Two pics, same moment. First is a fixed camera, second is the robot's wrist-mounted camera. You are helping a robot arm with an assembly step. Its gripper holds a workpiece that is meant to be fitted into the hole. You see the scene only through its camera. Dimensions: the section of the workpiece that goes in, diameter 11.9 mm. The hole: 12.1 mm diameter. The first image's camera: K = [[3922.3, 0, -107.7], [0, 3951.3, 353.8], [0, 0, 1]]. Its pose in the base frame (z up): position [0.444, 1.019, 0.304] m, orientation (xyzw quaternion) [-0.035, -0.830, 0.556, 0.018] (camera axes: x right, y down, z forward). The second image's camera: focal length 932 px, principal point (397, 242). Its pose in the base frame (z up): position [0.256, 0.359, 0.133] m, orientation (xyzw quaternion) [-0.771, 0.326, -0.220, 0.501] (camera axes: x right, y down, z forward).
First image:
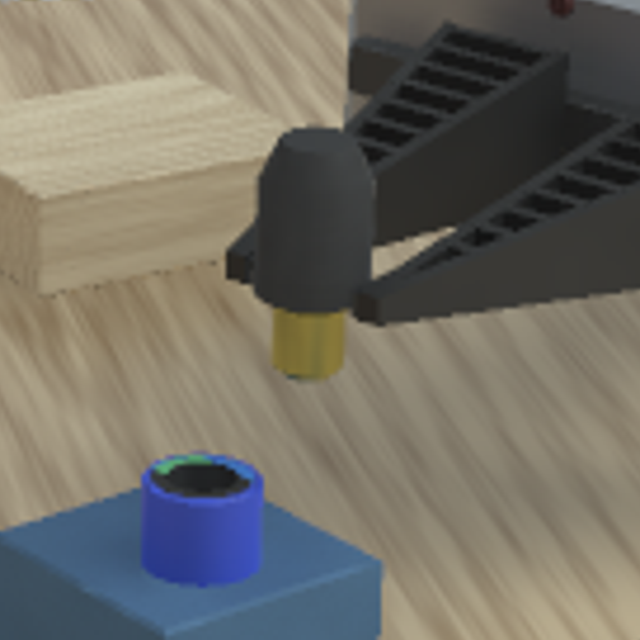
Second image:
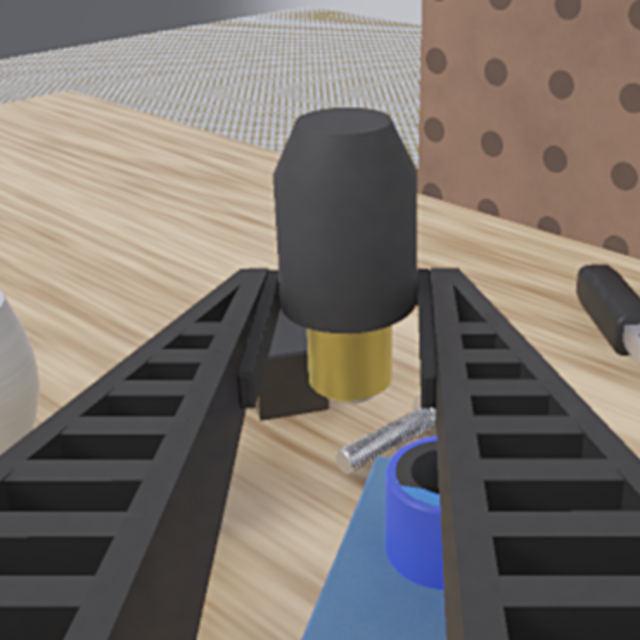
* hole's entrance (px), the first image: (202, 477)
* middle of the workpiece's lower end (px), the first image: (306, 372)
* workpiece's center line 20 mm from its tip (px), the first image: (312, 256)
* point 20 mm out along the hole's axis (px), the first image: (204, 364)
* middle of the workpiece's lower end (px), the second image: (351, 387)
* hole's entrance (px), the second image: (448, 471)
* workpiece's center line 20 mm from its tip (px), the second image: (347, 260)
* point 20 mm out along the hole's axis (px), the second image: (453, 363)
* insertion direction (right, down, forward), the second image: [-0.01, 0.92, 0.40]
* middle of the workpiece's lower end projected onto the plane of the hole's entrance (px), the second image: (352, 501)
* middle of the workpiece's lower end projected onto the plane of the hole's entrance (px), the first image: (303, 487)

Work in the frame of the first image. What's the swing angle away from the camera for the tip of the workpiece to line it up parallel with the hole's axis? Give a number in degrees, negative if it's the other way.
-0.5

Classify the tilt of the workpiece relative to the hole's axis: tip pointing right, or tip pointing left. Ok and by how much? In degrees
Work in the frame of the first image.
0.8 deg left

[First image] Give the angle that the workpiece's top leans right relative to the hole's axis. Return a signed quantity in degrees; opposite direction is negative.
0.8

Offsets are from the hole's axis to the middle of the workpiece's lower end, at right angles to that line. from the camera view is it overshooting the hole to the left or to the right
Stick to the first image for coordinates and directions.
to the right

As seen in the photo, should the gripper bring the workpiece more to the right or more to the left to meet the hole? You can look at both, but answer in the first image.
It should bring it more to the left.

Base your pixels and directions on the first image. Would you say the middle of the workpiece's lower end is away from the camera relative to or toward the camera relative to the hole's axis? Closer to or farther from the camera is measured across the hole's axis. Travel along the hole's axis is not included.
toward

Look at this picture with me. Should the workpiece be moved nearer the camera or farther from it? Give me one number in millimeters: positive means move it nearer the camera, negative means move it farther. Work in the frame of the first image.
-2.8 mm

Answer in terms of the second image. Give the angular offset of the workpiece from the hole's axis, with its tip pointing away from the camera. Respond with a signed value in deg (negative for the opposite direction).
0.0

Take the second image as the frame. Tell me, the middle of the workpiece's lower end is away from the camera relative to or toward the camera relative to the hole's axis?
toward
